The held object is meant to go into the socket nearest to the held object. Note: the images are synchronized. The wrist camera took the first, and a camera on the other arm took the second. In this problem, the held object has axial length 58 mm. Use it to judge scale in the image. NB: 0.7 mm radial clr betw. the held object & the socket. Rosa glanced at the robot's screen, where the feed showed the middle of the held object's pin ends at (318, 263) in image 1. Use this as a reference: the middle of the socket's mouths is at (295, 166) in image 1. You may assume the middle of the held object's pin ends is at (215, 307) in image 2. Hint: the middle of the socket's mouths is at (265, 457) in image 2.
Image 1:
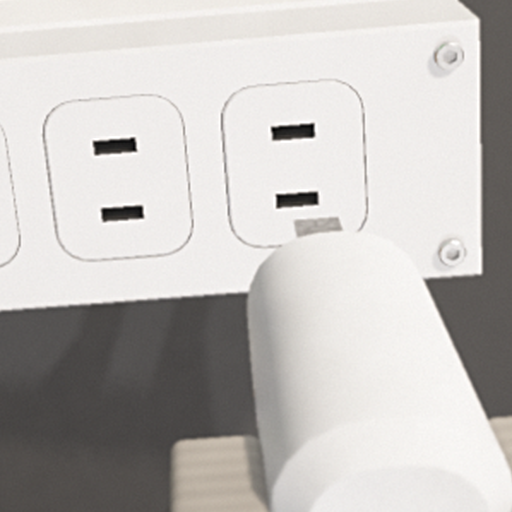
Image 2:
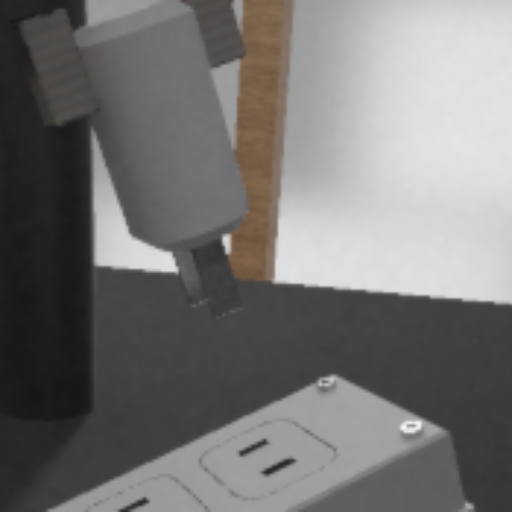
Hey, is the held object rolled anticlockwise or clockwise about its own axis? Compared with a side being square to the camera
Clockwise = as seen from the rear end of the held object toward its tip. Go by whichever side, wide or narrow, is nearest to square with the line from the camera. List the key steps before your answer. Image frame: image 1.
Across its tip, its midline runs from (295, 264) to (340, 261)
Square to the camera, that would run from (296, 268) to (339, 257)
So it's rolled about 10° clockwise
Answer: clockwise

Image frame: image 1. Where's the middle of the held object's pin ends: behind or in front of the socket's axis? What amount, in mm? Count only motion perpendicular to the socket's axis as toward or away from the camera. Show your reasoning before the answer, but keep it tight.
Image 1: tip at (318, 263), socket at (295, 166)
Image 2: tip at (215, 307), socket at (265, 457)
Let g be the gap along the axis, d the offset away from image 1's camera, and s the offset to the right in image 1
s ≈ -0.5 mm
In image 1 it looks 13.9 mm out along the axis: 0.39 g + 0.92 d = 13.9
In image 2 it looks 32.5 mm out along the axis: 0.88 g - 0.41 d + 0.23 s = 32.5
Solving: g = 36.8 mm, d = -0.5 mm
Answer: in front, 0.5 mm

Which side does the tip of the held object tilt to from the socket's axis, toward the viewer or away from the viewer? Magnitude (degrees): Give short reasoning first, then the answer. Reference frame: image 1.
If it were straight, the held object would be seen about 28° from end-on
It's seen about 28° from end-on
Its rear end leans 28 - 28 = 0°
Answer: 0 degrees

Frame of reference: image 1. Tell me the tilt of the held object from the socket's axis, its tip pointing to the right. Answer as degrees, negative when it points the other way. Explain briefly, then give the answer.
Tip at (318, 263)
30 mm back along its center line: (350, 387)
If it were straight, that would be at (351, 387)
The difference has a component of 0.4 px to the left
At about 8.93 px/mm, that's 0.4 / 8.93 = 0.0 mm
Its rear end leans asin(0.0 / 30) = 0° that way
Answer: 0

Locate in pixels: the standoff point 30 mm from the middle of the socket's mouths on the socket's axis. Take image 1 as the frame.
(316, 242)

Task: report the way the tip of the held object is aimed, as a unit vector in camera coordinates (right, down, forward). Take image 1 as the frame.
[0.01, -0.28, 0.96]

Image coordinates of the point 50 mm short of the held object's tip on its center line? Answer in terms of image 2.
(137, 59)

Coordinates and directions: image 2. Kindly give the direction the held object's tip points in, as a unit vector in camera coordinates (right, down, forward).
[0.29, 0.86, 0.42]

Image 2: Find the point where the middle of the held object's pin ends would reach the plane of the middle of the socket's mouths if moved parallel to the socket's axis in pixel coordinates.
(262, 457)

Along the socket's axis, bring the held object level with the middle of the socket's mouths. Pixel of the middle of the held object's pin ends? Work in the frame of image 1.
(291, 165)
